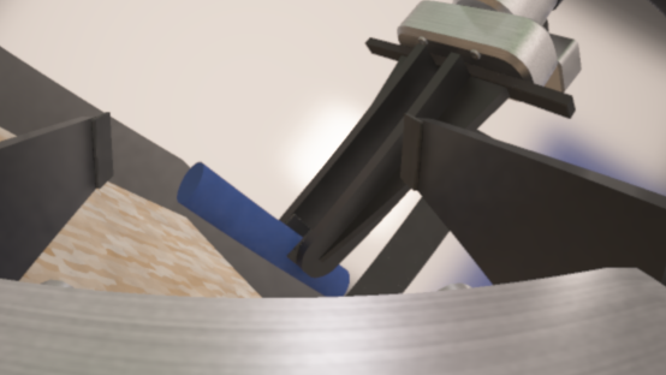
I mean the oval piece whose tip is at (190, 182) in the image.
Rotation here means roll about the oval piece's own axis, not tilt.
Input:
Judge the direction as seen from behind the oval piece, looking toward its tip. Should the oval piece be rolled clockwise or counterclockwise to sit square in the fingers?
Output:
Counterclockwise
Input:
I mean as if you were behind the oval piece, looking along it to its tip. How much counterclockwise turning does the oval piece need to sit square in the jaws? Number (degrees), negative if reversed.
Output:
30
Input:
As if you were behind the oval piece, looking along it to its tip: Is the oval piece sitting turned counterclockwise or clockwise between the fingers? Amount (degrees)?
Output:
Clockwise, 30°
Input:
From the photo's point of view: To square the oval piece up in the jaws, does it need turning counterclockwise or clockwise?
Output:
Clockwise
